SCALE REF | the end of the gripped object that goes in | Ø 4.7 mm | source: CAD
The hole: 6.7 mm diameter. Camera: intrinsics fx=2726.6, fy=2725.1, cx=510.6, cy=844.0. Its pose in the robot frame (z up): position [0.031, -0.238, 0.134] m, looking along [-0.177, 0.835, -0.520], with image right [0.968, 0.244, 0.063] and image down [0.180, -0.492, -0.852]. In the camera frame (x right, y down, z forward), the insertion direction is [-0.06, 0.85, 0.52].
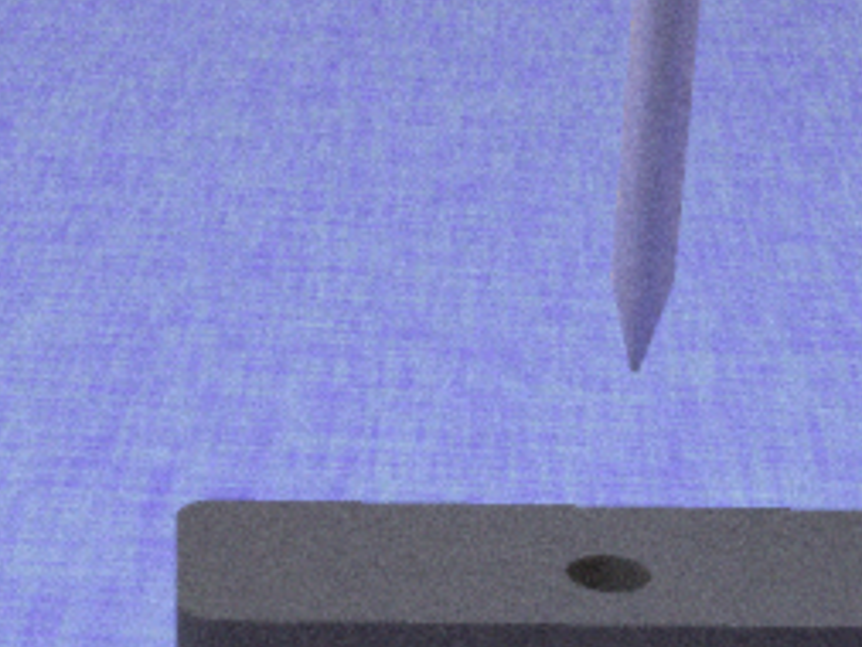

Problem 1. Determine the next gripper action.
It's lined up and straight, so guide it straight in.
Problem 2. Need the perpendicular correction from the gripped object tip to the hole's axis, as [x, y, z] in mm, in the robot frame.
[-0.4, -0.6, 0.0]
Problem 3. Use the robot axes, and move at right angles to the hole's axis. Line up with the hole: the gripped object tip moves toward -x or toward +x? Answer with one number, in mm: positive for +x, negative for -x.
0
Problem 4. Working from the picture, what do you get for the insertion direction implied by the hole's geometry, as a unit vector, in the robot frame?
[0.00, 0.00, -1.00]
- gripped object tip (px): (634, 370)
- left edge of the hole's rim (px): (566, 570)
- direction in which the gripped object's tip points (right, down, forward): [-0.06, 0.85, 0.52]
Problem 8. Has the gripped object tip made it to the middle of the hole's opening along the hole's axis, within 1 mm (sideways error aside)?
no
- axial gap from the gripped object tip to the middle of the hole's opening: 17 mm
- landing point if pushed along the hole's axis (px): (616, 571)
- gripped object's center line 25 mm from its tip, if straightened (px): (665, 31)
